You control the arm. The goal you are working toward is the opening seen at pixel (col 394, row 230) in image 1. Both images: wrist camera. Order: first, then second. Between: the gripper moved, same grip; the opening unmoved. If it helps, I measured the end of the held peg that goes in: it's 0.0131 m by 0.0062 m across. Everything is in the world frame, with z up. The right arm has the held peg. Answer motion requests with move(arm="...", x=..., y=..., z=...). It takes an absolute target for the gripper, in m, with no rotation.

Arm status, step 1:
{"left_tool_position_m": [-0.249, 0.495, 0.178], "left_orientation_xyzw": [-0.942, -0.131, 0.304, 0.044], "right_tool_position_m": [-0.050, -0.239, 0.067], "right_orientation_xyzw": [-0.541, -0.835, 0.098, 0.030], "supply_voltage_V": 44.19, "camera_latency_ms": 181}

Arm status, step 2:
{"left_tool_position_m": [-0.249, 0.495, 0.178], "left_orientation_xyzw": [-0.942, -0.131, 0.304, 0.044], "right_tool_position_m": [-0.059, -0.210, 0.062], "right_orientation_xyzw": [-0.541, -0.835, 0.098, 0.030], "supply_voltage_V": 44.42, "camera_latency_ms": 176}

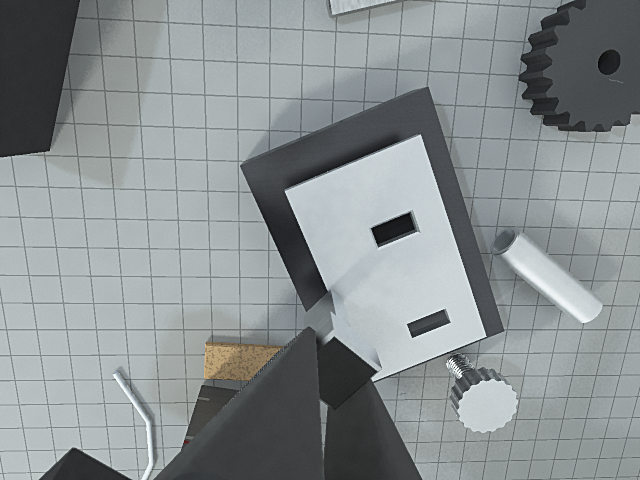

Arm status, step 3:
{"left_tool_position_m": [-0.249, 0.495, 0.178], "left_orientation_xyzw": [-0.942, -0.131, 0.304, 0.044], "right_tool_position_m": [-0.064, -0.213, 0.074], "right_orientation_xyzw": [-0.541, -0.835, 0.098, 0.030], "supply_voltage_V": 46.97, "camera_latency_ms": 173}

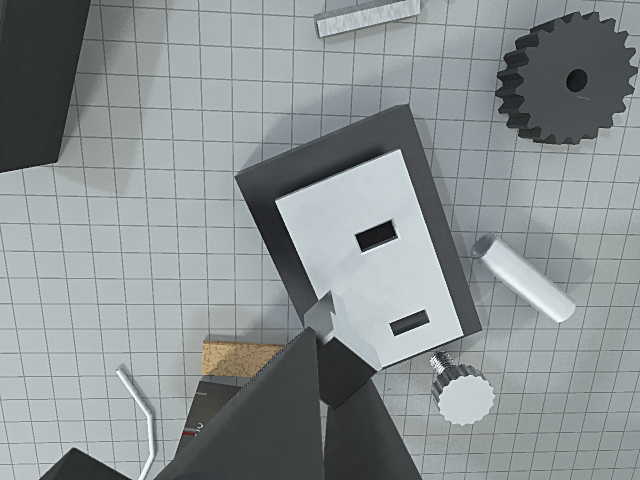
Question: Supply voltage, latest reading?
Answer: 46.97 V
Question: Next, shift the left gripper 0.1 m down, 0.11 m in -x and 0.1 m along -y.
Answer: move(arm="left", x=-0.359, y=0.395, z=0.078)
